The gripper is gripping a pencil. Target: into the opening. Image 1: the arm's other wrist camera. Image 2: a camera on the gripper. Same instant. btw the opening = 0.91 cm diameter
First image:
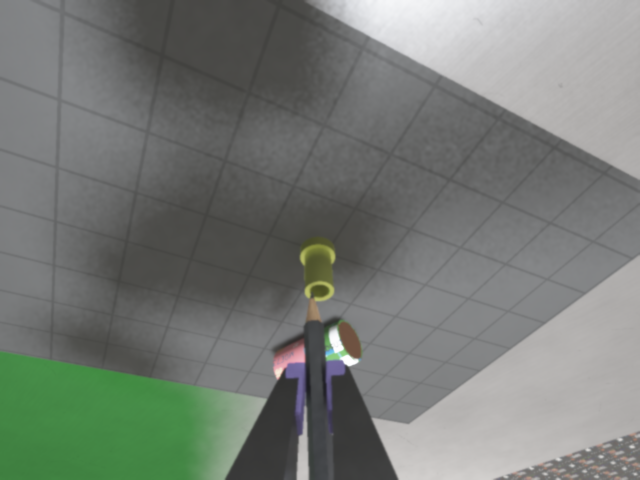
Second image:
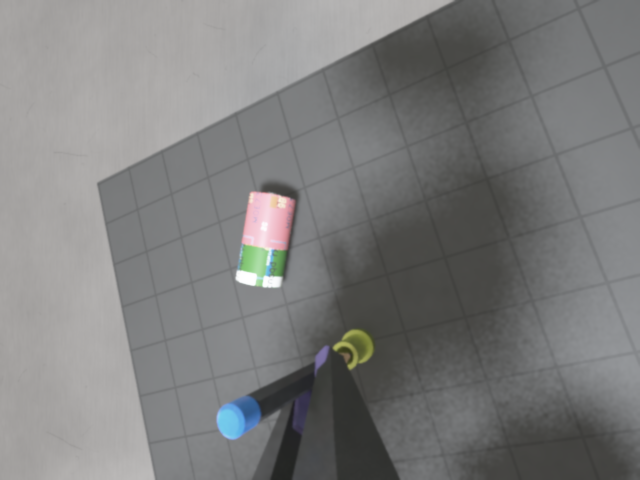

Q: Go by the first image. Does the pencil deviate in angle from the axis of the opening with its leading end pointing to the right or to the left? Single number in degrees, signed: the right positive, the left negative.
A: -1

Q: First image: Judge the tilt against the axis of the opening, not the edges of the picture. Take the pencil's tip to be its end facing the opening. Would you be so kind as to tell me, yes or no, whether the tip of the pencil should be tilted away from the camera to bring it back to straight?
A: Yes

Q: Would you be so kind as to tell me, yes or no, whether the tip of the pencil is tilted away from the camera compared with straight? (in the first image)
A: No

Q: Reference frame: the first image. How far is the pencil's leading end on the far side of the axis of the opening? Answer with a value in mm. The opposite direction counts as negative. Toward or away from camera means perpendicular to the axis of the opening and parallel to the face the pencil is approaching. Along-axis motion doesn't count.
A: -1

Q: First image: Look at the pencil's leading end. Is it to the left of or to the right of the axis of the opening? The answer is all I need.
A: left

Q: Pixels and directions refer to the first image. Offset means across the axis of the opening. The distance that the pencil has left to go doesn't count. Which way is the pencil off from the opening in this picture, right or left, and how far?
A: Left, 3 mm
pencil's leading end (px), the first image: (311, 292)
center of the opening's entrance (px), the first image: (319, 291)
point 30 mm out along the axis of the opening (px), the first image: (322, 349)
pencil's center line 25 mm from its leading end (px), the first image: (314, 341)
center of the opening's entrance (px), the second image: (344, 356)
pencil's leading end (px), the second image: (350, 354)
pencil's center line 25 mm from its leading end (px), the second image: (330, 365)
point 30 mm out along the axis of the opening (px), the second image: (322, 373)
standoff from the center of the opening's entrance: 1 mm
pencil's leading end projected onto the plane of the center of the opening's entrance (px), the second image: (351, 353)
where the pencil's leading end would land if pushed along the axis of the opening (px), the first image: (311, 289)

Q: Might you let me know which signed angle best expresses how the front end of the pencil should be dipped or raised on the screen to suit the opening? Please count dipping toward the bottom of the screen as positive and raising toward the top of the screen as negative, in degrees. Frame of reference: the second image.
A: -2°

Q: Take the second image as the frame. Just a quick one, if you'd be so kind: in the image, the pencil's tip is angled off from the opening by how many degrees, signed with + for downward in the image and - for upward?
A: +2°
